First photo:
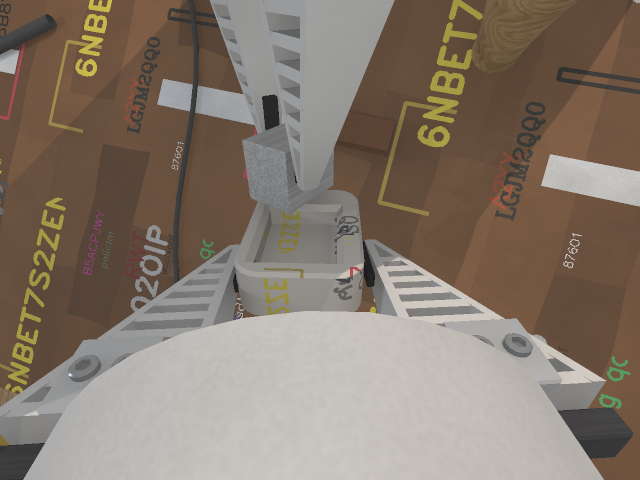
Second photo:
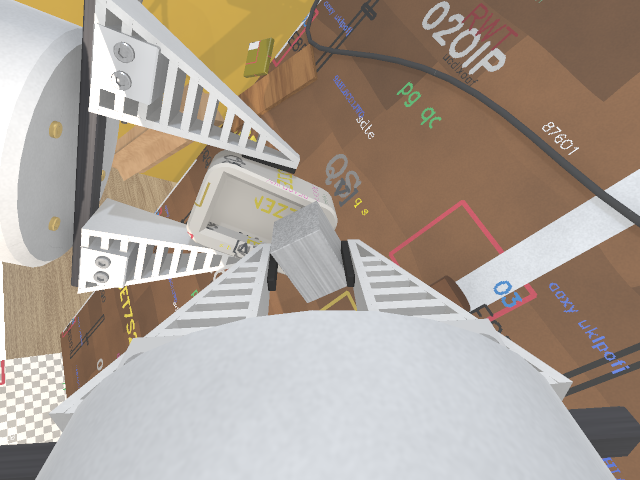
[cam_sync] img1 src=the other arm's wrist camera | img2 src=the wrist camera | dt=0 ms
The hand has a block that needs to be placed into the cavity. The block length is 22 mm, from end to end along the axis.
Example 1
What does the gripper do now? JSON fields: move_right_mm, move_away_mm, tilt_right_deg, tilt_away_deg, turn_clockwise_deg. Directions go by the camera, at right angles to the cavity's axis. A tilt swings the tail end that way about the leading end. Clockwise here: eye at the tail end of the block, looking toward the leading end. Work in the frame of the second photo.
{"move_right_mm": -22.1, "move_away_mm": -5.6, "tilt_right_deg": 2, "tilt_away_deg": 1, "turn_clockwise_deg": -34}
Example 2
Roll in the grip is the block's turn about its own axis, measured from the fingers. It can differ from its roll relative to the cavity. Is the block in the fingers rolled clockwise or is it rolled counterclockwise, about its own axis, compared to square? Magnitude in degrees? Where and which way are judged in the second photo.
Counterclockwise, 26 deg
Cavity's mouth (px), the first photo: (299, 229)
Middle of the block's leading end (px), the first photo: (293, 192)
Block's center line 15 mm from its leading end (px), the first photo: (290, 153)
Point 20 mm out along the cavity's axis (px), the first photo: (296, 171)
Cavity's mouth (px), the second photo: (254, 221)
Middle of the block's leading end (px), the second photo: (311, 236)
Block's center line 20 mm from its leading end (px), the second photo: (312, 265)
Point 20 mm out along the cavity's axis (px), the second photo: (251, 250)
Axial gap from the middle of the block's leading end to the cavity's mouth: 3 mm
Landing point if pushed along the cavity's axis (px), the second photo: (310, 232)
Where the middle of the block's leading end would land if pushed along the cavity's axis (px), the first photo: (293, 198)
